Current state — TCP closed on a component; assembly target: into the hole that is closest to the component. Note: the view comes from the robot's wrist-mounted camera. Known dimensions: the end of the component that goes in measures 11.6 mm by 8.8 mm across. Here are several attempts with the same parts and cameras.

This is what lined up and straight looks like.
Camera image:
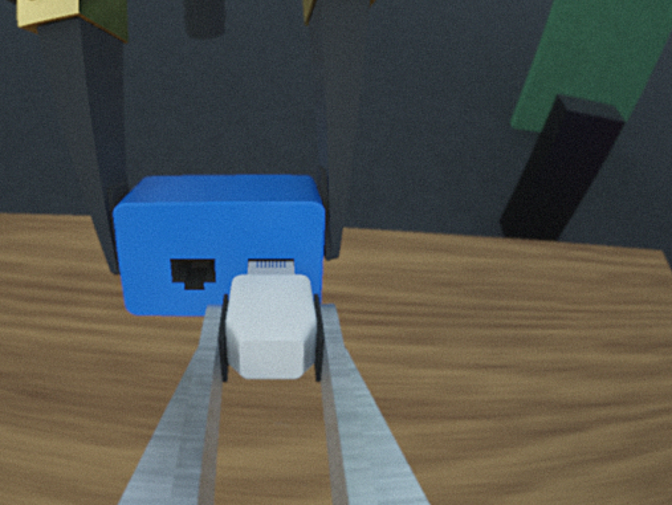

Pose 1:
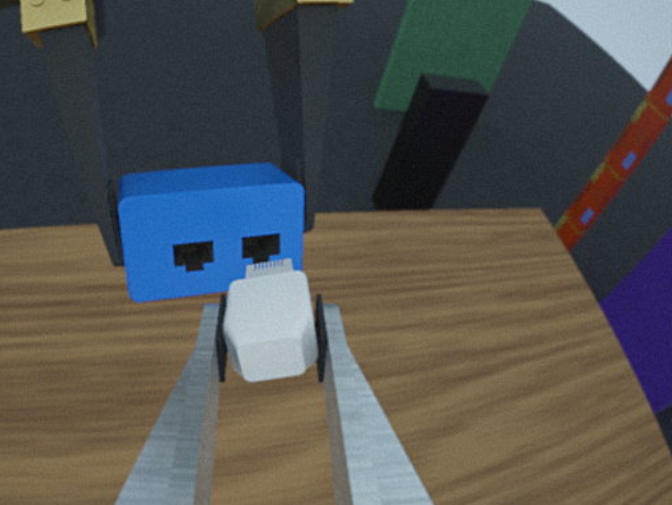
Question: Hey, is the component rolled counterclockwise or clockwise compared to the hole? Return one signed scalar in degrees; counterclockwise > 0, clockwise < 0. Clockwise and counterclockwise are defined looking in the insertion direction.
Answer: 10
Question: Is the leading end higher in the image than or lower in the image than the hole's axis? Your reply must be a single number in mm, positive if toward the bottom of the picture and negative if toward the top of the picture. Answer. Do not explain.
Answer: -2

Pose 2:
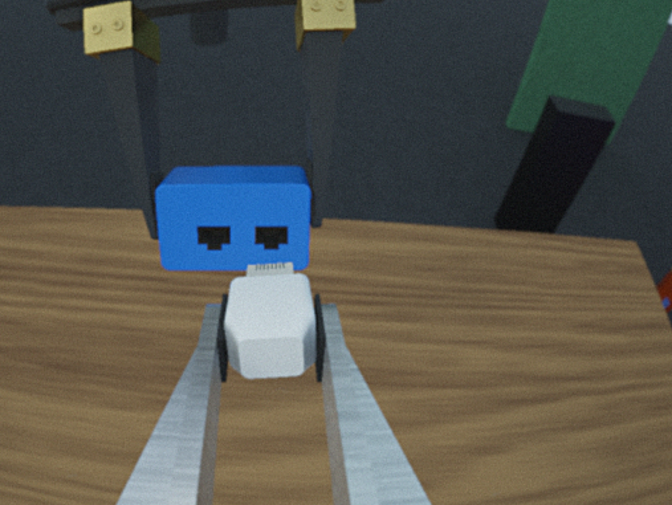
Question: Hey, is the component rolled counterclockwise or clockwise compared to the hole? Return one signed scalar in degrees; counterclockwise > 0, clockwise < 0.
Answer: 4
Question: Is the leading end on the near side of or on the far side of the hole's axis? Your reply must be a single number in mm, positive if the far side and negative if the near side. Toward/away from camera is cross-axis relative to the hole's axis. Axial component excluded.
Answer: -7
